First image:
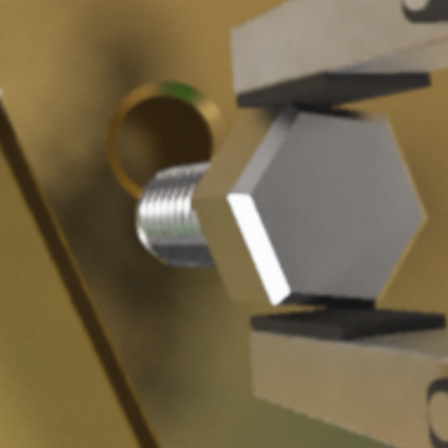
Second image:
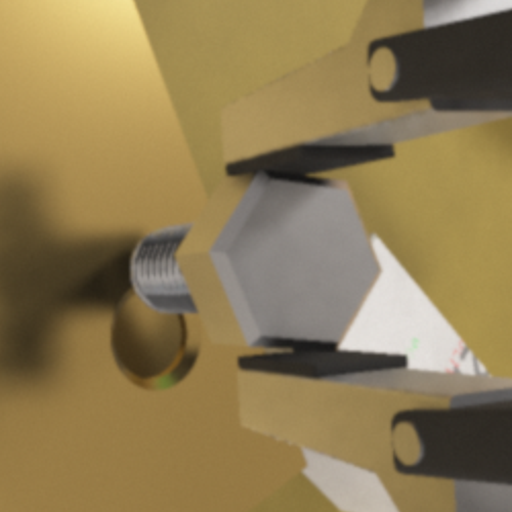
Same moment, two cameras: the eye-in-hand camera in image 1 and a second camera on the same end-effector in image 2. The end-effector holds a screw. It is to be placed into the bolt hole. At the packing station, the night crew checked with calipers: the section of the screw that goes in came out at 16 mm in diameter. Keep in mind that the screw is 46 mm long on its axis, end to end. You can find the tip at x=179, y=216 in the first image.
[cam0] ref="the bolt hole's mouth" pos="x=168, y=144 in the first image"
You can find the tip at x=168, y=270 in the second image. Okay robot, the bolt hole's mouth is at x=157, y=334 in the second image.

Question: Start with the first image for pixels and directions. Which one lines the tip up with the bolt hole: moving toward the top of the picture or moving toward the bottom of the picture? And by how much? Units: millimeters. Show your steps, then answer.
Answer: Tip at x=179, y=216, bolt hole at x=168, y=144
Gap along the axis ≈ 4.7 mm
Pushed straight in, it lands at x=172, y=217
Its miss has a component of 73.1 px toward the bottom of the picture
Scale that way ≈ 6.14 px/mm
Offset = 73.1 / 6.14 = 11.9 mm
Final answer: 11.9 mm up
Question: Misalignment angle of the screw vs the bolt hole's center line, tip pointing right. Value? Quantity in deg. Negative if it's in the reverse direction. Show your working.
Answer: Tip at x=179, y=216
30 mm back along its center line: x=274, y=210
If it were straight, that would be at x=237, y=212
The difference has a component of 37.9 px right
At about 7.1 px/mm, that's 37.9 / 7.1 = 5.3 mm
Its tail end leans asin(5.3 / 30) = 10° that way, so its tip points left
Final answer: -10
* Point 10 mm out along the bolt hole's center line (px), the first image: x=184, y=138
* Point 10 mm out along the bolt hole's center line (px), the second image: x=189, y=336
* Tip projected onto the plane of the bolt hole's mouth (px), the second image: x=153, y=270
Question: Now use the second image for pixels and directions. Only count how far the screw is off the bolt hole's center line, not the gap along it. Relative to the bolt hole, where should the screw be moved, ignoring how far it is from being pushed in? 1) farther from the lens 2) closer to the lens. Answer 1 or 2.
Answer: 1
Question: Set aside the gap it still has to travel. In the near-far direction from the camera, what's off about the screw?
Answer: It's too near the camera.
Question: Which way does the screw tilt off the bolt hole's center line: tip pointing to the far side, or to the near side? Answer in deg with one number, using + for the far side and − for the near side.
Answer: 10
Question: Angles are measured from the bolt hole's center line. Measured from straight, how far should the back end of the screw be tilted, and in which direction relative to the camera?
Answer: 10°, away from the camera
